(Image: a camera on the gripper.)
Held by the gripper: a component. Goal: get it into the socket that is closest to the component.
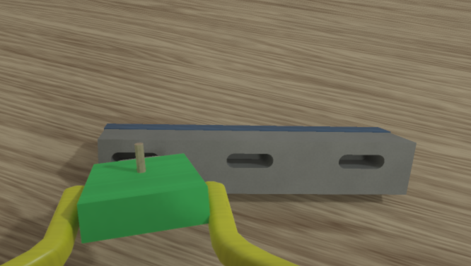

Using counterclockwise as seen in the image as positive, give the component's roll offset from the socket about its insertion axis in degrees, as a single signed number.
5
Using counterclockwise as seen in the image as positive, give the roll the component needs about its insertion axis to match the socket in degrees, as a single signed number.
-5
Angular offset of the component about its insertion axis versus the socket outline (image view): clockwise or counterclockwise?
counterclockwise
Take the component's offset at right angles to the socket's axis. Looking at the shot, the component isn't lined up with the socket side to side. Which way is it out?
Right
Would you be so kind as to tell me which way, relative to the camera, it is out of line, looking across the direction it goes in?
Toward the camera
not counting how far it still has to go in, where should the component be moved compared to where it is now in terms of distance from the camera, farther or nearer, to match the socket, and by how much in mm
farther, 7 mm
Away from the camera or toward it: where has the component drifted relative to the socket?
Toward it
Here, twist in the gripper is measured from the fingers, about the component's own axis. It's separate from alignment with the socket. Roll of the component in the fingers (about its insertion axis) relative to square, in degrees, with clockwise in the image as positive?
-3°
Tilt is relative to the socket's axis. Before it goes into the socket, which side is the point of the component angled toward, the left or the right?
It's angled toward the left.
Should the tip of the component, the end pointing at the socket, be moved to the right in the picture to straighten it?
Yes
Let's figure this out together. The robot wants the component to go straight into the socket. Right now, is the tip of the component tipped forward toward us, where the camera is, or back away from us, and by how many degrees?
Back away from us, 8 degrees.
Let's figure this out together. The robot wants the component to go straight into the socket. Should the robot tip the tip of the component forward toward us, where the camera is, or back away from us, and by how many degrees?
Forward toward us, 8 degrees.
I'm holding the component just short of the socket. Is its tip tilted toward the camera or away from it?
Away from the camera.
